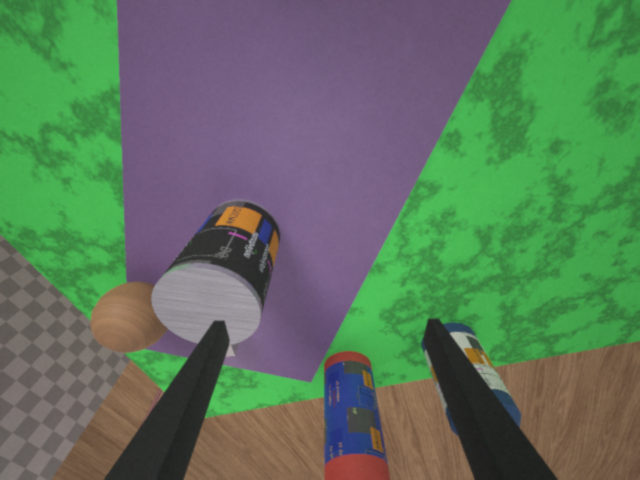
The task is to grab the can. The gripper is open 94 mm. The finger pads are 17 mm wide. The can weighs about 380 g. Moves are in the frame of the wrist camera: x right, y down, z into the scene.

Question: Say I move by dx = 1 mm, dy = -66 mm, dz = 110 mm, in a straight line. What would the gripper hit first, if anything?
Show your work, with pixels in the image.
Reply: Path of the gripper's tip: [325, 329] to [324, 212]
Height above the table: 159 mm to 30 mm
After 79 mm, a finger hits the can at [236, 279].
Answer: The can

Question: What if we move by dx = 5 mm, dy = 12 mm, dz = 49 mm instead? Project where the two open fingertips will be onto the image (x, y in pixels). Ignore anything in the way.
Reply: [259, 324] and [404, 322]

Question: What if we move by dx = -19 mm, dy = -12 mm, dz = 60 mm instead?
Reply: [228, 284] and [365, 282]

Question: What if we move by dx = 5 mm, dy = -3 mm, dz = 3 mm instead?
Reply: [239, 321] and [433, 320]

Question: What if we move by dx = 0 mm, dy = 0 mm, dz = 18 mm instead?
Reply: [238, 319] and [412, 317]
